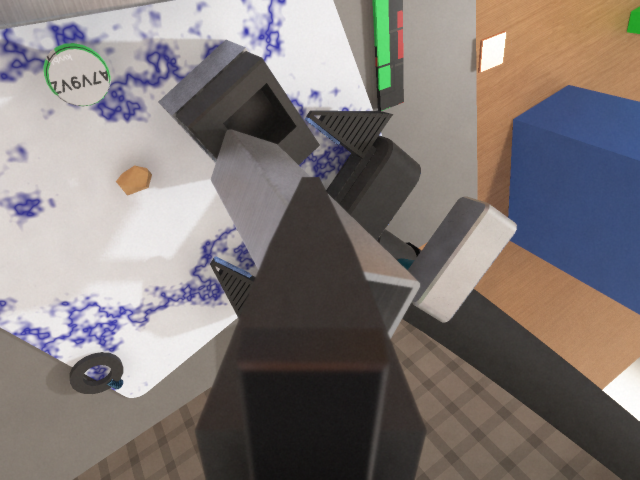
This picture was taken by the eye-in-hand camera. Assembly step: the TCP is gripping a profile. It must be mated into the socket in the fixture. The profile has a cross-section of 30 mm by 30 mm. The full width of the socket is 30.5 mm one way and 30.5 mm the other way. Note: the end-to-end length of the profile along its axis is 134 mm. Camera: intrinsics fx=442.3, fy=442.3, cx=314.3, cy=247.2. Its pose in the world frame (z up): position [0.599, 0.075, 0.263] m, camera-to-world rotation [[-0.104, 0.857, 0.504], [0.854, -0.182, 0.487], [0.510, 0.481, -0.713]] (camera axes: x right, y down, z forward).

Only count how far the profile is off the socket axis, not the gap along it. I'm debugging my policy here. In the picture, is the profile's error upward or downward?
Downward

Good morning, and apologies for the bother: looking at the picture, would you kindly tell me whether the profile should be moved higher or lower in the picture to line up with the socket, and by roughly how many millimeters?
Higher, by 17.4 mm

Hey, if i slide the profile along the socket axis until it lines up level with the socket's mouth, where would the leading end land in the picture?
[242, 160]

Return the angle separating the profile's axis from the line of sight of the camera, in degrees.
24°

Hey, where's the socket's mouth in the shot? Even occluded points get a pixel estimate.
[261, 125]

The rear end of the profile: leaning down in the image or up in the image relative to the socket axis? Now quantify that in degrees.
up, 2°

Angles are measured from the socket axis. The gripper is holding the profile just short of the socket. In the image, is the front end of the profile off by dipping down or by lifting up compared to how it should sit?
down

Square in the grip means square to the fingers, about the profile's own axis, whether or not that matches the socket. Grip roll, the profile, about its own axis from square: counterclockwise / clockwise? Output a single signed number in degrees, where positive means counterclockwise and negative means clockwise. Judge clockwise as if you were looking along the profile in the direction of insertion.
-24

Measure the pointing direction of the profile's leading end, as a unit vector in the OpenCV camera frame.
[-0.38, -0.49, 0.78]

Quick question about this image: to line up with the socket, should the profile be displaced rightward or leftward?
It should be displaced rightward.

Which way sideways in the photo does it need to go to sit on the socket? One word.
right

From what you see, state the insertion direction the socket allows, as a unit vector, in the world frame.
[0.00, 0.00, -1.00]

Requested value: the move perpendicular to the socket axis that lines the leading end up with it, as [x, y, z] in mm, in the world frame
[-18.8, 10.7, 0.0]

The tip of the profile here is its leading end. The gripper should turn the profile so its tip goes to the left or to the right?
So the tip goes to the left.

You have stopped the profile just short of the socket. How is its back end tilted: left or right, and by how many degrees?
Left, 8°

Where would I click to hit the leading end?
[245, 163]

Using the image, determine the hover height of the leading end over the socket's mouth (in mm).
4.1 mm

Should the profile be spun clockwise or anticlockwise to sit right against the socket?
clockwise

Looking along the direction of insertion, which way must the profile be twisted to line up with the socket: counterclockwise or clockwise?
clockwise

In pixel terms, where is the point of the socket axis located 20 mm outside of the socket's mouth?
[278, 136]

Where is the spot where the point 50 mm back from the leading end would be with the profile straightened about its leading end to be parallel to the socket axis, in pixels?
[289, 201]

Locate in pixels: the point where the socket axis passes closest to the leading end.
[265, 127]

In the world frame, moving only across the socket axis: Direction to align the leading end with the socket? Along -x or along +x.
-x
